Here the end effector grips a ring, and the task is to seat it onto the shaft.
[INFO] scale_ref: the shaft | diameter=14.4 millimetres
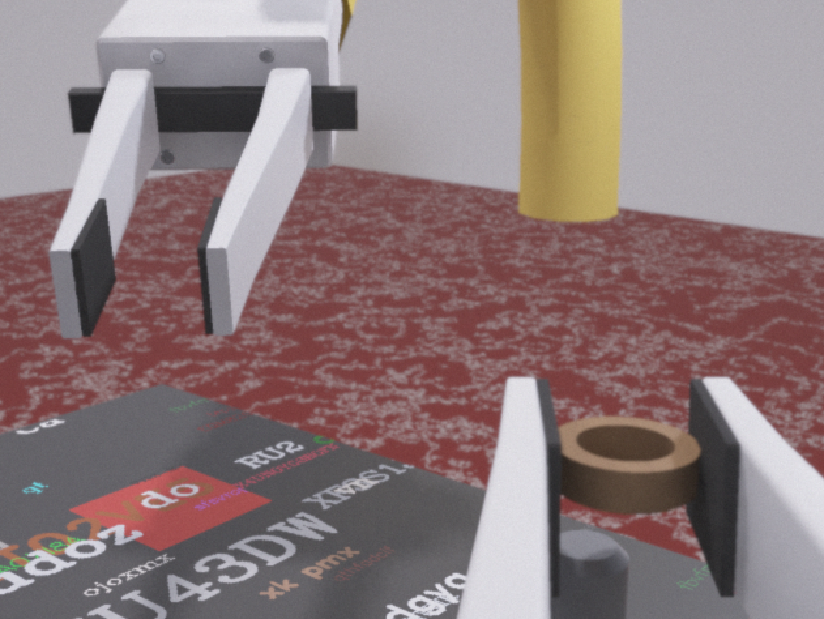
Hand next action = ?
Move the ring 5.4 mm to the left and 4.7 mm further from the camera. Then slide it straight on.

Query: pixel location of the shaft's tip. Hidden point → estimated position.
[584, 544]

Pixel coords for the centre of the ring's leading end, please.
[623, 483]

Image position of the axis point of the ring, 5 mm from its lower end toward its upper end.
[624, 453]

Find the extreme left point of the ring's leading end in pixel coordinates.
[550, 478]

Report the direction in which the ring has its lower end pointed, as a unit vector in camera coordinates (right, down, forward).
[-0.03, 0.98, 0.18]

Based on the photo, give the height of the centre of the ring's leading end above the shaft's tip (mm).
12.8 mm

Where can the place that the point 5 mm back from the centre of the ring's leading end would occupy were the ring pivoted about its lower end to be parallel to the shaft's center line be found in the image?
[624, 453]

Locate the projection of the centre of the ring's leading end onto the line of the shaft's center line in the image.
[588, 469]

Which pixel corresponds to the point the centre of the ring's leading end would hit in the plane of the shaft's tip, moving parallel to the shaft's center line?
[618, 561]

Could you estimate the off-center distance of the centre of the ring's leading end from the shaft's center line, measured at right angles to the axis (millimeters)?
7.2 mm
